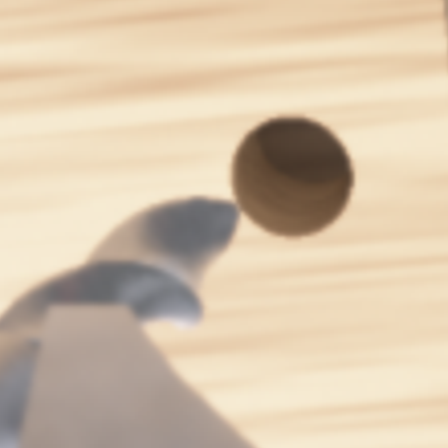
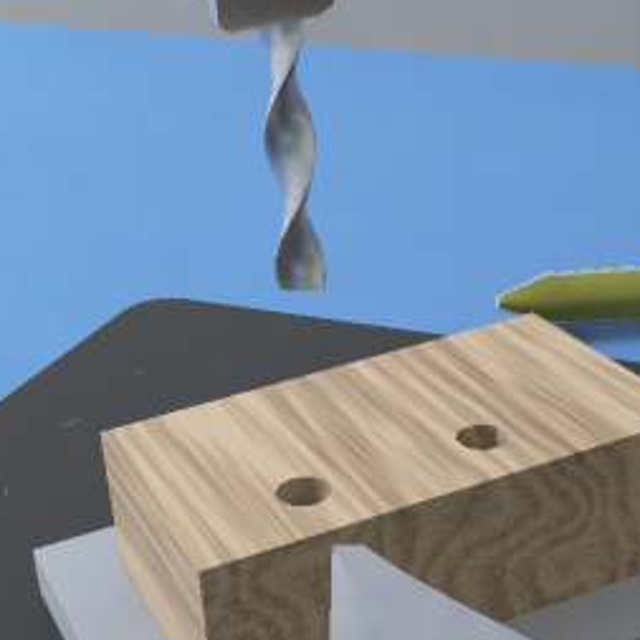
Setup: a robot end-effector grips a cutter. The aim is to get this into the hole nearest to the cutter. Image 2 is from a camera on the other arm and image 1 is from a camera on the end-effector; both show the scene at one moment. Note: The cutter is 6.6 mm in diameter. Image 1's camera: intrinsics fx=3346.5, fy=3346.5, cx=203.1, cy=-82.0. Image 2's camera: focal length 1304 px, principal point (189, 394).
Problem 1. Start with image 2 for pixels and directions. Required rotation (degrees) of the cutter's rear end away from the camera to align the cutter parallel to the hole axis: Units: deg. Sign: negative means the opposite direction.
-7.5

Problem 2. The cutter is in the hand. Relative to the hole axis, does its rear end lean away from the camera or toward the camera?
away

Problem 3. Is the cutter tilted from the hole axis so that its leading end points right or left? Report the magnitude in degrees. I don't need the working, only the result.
right, 0.4°

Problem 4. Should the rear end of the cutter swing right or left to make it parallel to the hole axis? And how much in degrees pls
right, 0.4°

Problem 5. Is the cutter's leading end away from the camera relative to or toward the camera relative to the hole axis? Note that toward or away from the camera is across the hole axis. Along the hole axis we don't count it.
away
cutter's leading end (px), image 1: (194, 245)
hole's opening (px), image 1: (291, 176)
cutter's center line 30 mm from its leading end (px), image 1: (27, 380)
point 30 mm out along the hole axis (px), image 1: (239, 299)
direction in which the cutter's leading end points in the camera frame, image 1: [0.24, -0.10, 0.96]
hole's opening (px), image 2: (303, 491)
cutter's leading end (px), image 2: (301, 287)
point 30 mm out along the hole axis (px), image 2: (288, 291)
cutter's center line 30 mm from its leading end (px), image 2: (282, 50)
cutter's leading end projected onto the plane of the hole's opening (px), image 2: (315, 478)
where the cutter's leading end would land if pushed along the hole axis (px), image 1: (251, 134)

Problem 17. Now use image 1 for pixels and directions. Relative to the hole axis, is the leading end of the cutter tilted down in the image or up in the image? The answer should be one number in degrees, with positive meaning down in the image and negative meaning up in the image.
1.8

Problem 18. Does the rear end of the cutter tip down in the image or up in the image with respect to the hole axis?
up
